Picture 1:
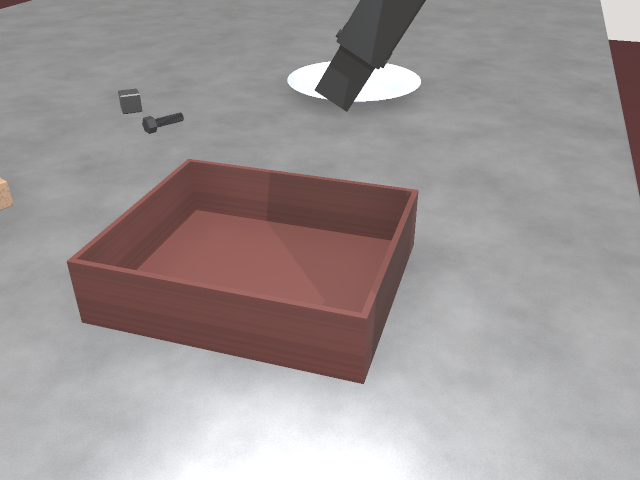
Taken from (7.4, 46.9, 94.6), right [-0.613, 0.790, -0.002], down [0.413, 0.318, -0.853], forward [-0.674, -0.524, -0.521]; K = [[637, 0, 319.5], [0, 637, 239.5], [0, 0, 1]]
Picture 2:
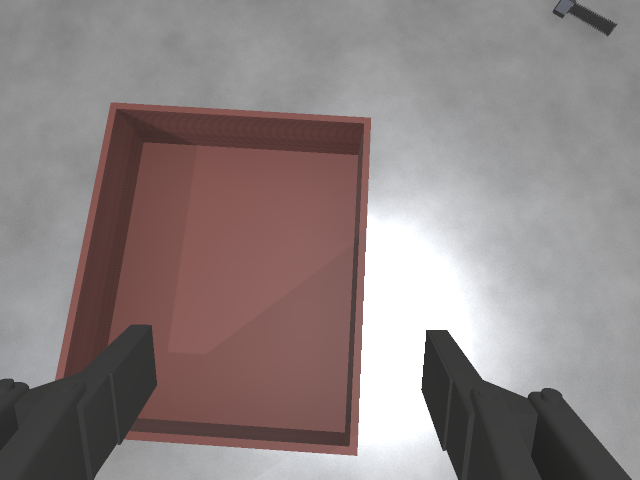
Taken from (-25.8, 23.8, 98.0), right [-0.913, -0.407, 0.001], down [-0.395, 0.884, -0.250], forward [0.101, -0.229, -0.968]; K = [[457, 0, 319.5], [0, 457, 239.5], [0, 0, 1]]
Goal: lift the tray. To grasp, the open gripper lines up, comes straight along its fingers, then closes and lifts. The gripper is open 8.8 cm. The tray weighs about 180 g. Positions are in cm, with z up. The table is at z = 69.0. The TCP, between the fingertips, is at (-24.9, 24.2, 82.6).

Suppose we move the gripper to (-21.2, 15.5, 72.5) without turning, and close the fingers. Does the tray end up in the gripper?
Yes.

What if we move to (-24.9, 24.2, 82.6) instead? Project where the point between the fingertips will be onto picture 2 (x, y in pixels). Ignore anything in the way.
(288, 357)

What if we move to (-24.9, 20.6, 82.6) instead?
(332, 259)

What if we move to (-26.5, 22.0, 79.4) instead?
(353, 323)

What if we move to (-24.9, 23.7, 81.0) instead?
(297, 344)

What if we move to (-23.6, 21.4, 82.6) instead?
(287, 263)

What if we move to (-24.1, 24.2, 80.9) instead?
(270, 347)

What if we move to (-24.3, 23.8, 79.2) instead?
(286, 340)

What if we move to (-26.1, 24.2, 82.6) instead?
(321, 373)
